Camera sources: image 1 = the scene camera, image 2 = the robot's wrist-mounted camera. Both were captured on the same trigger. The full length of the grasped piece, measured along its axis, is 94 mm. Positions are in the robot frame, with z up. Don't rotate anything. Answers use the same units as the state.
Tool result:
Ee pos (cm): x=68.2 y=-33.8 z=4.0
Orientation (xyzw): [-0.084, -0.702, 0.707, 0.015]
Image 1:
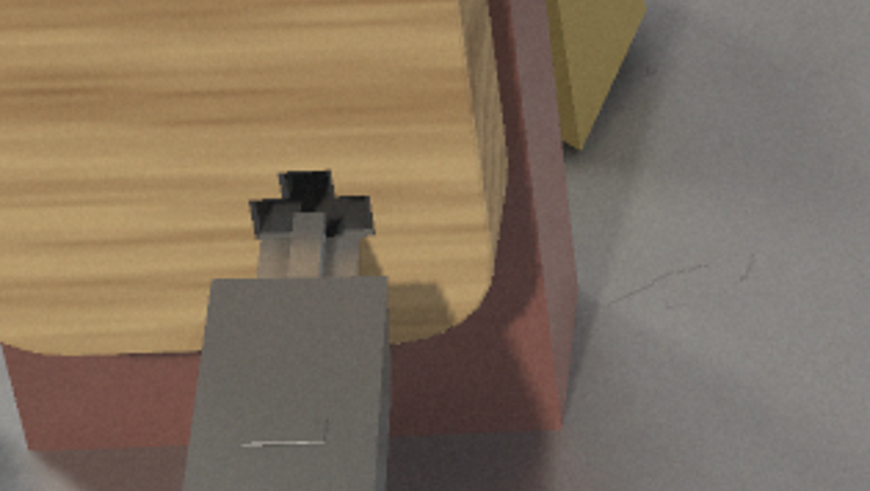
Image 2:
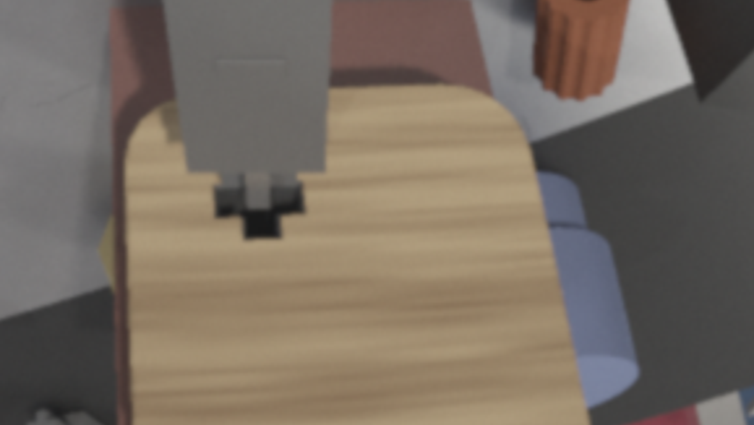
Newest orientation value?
[-0.084, -0.702, 0.707, 0.015]
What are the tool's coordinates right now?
x=68.2 y=-33.8 z=4.0
